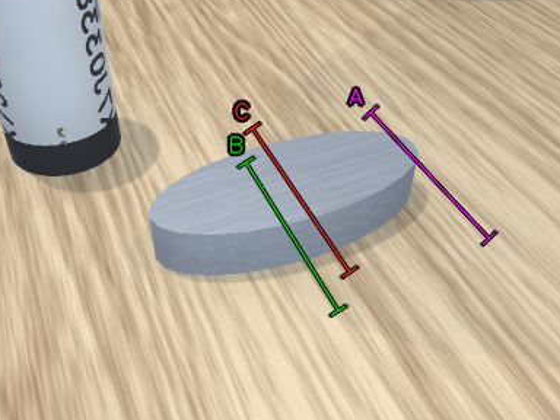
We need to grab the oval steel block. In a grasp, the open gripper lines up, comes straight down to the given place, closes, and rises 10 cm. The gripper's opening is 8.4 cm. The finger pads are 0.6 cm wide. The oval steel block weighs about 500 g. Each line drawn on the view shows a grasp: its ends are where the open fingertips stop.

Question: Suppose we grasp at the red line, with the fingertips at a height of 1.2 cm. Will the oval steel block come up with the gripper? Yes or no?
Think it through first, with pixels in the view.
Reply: Open fingertips: [252, 128] and [349, 272]
Way in: clear.
The fingers overlap it by 0.7 cm from their tips.
Width at the pads: 4.2 cm
Once gripped, the pads press on it head-on.
Weight: about 500 g
Center of mass: [289, 198], 0.3 cm horizontally from the middle of where it's gripped
The pads can hold that.
Answer: Yes
